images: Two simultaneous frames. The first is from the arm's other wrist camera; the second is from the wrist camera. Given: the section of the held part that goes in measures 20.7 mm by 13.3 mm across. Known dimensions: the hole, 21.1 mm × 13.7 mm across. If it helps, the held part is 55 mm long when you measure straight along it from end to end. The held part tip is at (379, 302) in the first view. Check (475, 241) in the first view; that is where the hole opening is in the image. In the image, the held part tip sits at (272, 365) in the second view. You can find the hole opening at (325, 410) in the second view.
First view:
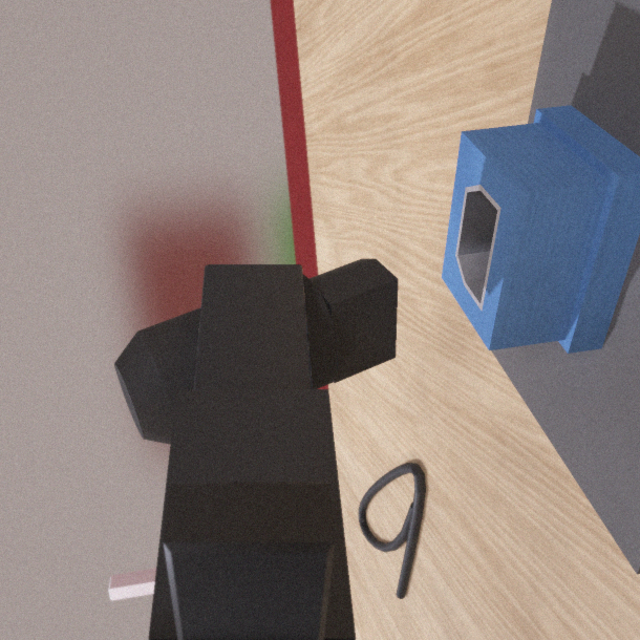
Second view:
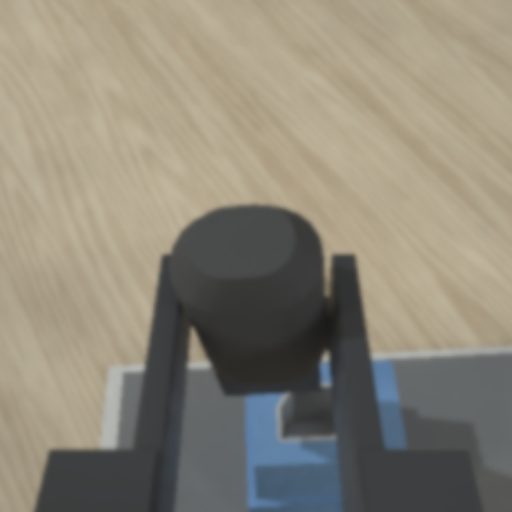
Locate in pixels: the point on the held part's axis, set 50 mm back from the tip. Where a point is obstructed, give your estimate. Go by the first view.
(155, 391)

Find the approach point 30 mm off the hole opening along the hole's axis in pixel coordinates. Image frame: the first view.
(328, 260)

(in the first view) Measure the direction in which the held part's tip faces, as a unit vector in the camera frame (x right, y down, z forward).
[0.90, -0.36, 0.24]

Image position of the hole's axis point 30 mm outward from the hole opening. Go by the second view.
(329, 330)

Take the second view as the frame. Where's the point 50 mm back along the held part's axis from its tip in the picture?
(245, 257)

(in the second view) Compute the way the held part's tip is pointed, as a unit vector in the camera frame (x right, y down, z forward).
[0.10, 0.39, 0.91]

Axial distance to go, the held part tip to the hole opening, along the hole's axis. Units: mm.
18.8 mm

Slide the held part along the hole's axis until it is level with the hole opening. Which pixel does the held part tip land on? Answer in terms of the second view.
(274, 412)

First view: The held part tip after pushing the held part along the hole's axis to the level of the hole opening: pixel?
(466, 290)

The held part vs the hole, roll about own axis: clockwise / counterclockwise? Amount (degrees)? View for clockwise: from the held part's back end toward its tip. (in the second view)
Clockwise, 2 degrees

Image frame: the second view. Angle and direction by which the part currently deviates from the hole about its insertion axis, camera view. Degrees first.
2° clockwise

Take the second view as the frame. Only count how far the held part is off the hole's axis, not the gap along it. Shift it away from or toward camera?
Away

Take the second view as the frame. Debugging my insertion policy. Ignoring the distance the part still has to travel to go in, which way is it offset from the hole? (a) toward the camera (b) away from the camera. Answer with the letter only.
a

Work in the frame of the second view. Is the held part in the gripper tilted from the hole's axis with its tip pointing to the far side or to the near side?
Far side

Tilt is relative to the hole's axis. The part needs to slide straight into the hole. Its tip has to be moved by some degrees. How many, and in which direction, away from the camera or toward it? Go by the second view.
16 degrees, toward the camera.

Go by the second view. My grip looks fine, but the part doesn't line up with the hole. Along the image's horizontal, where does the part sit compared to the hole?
To the left of it.

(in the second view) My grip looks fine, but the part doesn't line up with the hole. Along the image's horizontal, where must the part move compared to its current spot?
To the right of it.

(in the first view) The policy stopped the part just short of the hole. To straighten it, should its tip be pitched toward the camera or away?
Its tip should be pitched toward the camera.

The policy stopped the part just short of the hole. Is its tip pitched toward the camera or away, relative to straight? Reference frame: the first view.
Its tip is pitched away from the camera.

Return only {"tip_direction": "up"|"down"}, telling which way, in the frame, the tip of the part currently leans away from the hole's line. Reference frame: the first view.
{"tip_direction": "up"}

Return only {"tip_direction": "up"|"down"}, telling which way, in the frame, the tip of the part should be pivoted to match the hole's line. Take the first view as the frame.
{"tip_direction": "down"}
